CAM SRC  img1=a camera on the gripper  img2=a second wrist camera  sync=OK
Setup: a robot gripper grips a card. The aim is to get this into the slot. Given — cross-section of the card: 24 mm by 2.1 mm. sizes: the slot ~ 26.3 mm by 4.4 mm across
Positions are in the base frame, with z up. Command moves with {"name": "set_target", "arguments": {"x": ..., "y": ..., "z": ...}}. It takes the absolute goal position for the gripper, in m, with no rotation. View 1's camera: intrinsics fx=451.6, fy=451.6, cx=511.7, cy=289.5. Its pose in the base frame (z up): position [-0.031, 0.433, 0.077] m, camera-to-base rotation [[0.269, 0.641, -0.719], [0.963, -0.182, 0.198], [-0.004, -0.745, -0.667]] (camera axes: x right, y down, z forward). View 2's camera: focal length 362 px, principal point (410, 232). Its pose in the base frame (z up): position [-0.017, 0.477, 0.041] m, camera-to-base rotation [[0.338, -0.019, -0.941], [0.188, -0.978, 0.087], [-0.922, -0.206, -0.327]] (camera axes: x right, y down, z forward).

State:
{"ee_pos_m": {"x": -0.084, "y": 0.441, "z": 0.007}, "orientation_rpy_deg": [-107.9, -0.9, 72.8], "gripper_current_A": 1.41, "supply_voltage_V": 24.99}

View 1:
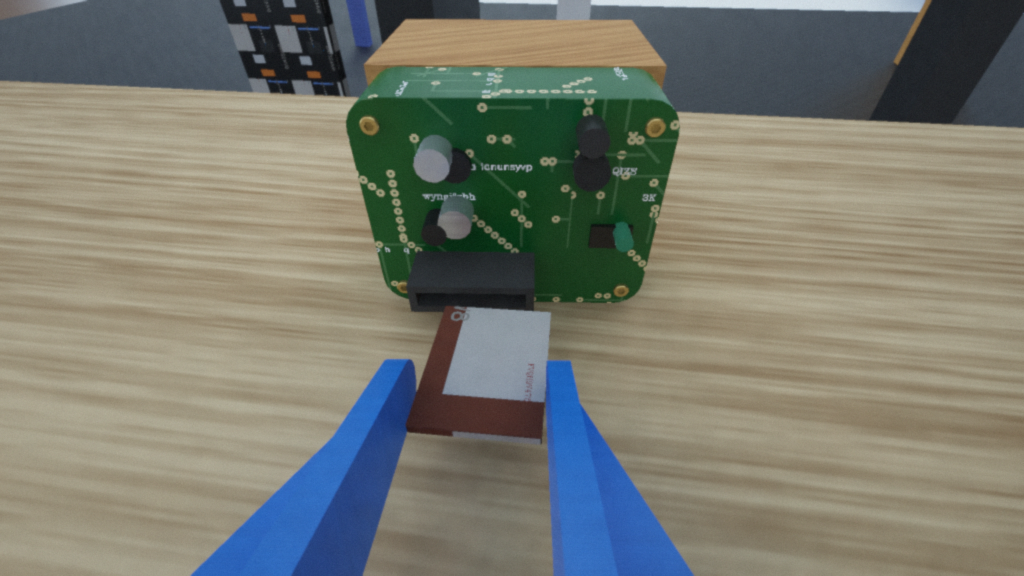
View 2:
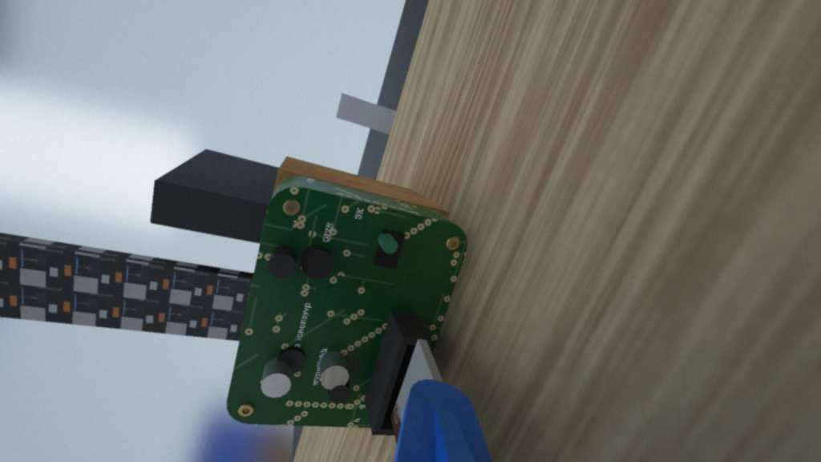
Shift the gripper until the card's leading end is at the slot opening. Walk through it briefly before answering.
Now at {"x": -0.084, "y": 0.441, "z": 0.007}
Move by {"x": -0.007, "y": -0.005, "z": -0.002}
x: -0.084 - 0.007 = -0.091
y: 0.441 - 0.005 = 0.436
z: 0.007 - 0.002 = 0.005
Answer: {"name": "set_target", "arguments": {"x": -0.091, "y": 0.436, "z": 0.005}}

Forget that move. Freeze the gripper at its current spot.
{"name": "set_target", "arguments": {"x": -0.084, "y": 0.441, "z": 0.007}}
